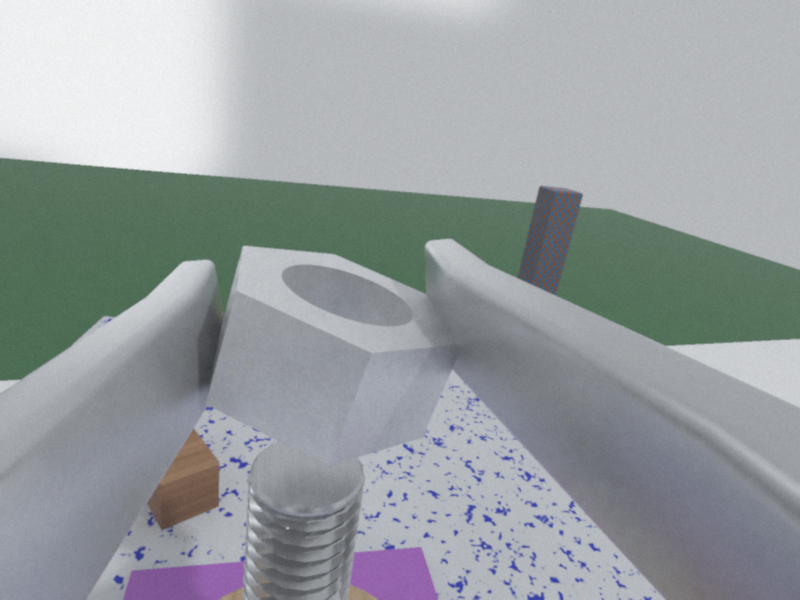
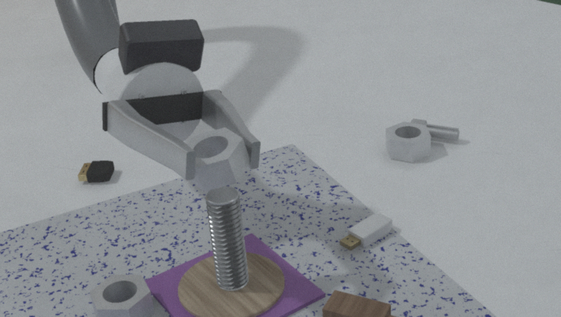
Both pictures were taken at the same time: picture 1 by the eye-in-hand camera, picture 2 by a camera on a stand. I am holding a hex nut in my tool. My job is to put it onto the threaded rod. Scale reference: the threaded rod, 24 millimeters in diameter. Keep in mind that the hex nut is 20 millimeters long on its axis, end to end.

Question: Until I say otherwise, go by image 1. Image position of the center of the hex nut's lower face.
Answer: [316, 388]

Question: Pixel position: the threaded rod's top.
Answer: [308, 468]

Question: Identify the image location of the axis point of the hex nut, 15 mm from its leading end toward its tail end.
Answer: [340, 319]

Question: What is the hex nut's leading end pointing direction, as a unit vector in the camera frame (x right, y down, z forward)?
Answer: [-0.34, 0.89, 0.30]

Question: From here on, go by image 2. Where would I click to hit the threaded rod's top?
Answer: [222, 194]

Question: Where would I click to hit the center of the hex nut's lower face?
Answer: [219, 170]

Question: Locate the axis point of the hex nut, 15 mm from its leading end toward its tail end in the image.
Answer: [212, 153]

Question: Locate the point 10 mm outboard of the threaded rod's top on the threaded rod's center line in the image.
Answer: [220, 182]

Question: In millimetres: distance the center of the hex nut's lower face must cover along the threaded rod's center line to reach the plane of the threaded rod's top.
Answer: 19 mm

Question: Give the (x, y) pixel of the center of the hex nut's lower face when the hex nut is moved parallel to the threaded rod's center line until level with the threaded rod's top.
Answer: [222, 194]

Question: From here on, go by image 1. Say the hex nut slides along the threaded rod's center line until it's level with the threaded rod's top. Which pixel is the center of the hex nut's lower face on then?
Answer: [308, 467]

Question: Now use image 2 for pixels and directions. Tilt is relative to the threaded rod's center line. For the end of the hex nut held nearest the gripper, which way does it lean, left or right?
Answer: left

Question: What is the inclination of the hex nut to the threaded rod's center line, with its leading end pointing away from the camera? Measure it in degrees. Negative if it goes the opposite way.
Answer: 5
